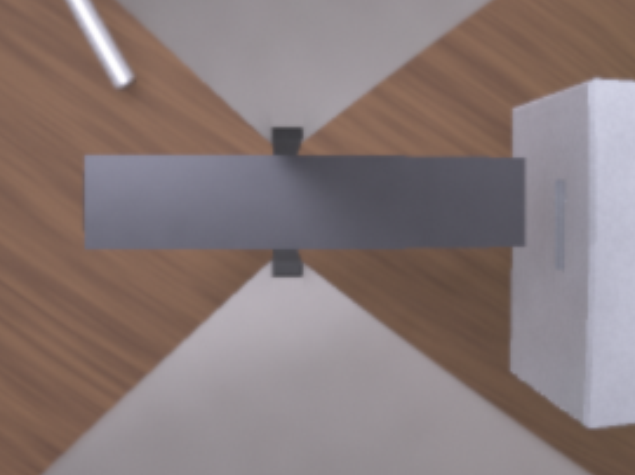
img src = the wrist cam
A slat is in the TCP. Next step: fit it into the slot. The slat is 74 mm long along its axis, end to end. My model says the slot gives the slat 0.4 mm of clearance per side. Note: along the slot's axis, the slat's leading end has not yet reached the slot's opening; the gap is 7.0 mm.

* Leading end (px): (523, 202)
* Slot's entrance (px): (560, 225)
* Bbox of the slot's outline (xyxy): [554, 179, 565, 271]
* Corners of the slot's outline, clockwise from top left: (555, 180), (565, 179), (564, 271), (554, 269)
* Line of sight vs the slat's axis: 70°
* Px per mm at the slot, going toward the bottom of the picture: 5.7
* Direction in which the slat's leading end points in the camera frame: [0.98, 0.00, 0.18]
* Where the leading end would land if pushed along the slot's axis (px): (560, 202)

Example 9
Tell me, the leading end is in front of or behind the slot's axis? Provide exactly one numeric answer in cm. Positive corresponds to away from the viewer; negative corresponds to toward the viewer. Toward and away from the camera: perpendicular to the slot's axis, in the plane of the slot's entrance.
-0.03
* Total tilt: 0°
